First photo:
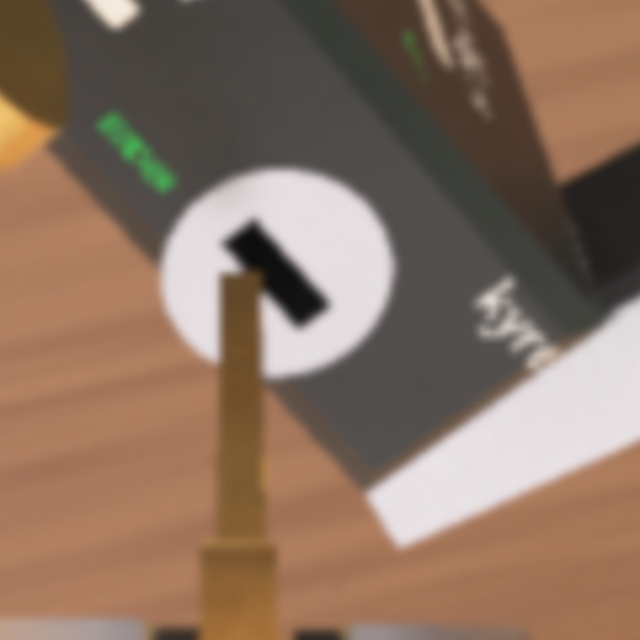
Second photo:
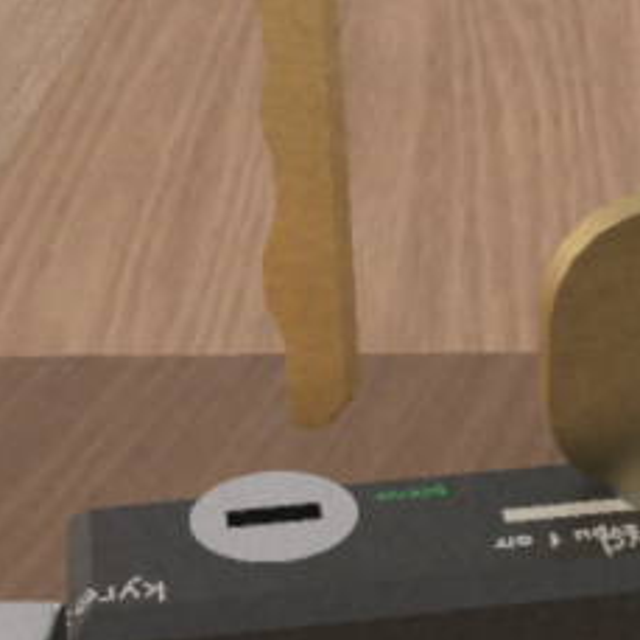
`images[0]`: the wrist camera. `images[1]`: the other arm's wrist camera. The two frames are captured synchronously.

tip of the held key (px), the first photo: (241, 299)
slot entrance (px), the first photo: (276, 274)
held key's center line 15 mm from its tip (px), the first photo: (242, 452)
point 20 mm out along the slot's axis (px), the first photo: (308, 449)
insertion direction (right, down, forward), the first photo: [-0.07, -0.51, 0.86]
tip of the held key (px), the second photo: (314, 423)
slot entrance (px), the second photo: (274, 515)
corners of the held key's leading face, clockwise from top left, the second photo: (294, 427), (310, 415), (334, 420), (318, 431)
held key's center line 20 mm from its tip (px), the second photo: (296, 168)
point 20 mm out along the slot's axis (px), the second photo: (258, 282)
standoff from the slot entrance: 7.6 mm
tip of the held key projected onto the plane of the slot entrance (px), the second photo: (318, 507)
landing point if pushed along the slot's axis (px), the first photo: (231, 237)
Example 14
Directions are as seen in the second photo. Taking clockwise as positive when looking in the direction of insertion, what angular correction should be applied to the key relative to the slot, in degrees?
-37°
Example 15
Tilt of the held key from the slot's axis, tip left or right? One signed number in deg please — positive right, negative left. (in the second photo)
1
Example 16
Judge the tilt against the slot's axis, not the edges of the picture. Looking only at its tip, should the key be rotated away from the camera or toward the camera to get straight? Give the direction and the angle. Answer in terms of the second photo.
Away from the camera, 6°
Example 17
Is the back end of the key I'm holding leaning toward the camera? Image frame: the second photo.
No.
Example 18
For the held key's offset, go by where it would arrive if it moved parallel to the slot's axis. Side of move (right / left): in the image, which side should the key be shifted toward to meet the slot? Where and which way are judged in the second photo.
Left
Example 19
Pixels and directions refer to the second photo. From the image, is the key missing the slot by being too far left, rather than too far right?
No
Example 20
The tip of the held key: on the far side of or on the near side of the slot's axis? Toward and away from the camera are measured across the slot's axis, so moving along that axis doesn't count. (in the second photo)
far side
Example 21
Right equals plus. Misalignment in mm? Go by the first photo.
-2.2 mm
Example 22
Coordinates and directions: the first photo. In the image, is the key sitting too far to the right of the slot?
No
